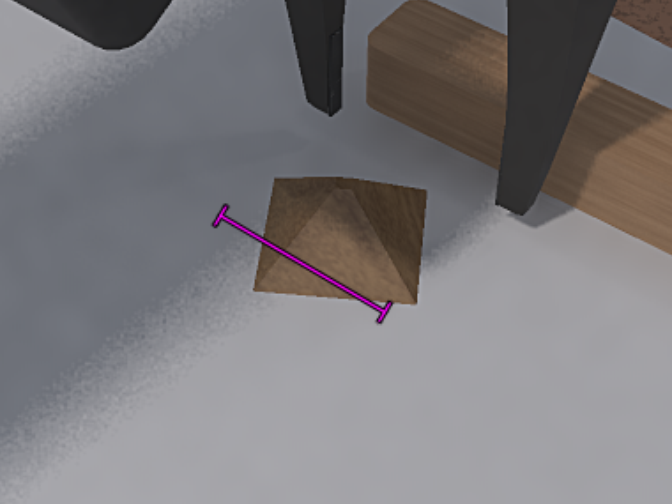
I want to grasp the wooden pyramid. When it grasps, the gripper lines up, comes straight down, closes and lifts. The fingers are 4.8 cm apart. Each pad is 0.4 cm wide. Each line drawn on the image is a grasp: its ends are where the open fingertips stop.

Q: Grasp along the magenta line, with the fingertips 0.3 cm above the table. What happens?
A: It slips out of the fingers as they lift.
